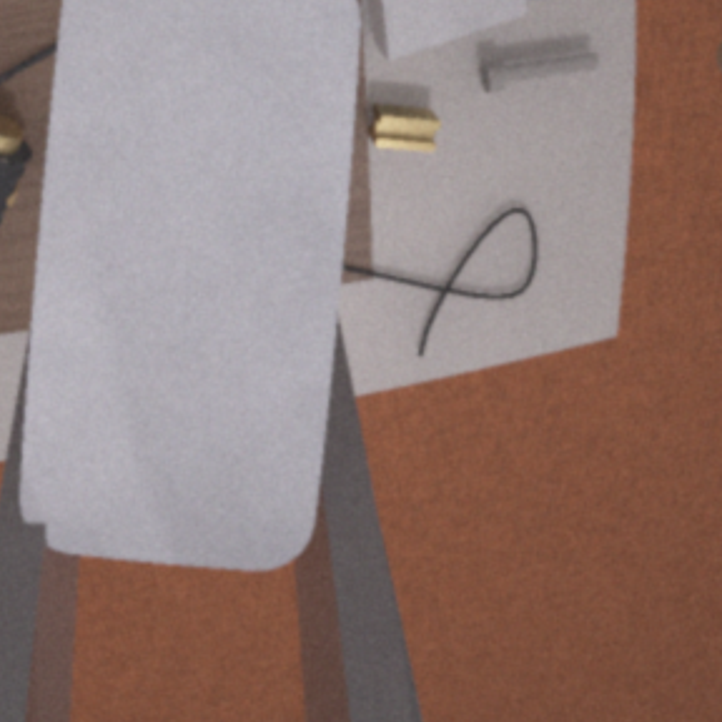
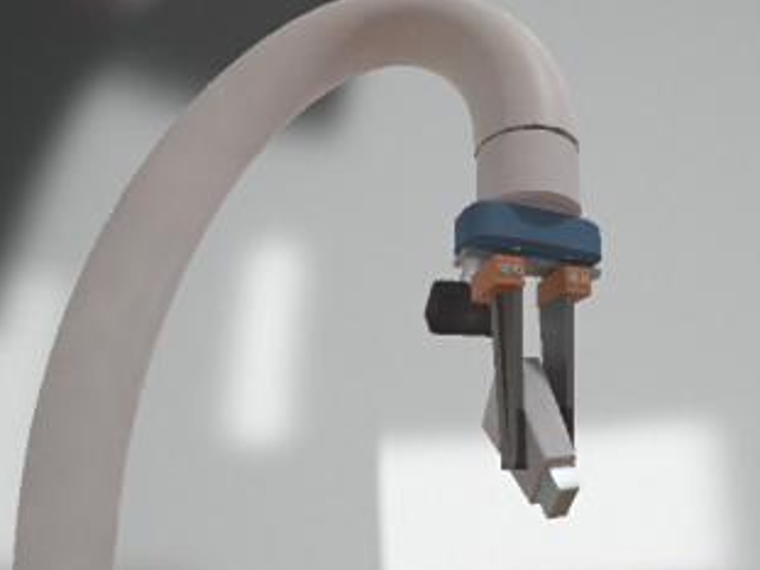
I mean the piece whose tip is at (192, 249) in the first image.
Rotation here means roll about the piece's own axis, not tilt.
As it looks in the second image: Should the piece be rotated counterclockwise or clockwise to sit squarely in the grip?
clockwise

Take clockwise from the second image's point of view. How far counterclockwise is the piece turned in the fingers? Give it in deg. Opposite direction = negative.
5

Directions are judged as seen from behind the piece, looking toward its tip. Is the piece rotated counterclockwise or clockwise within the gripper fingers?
clockwise
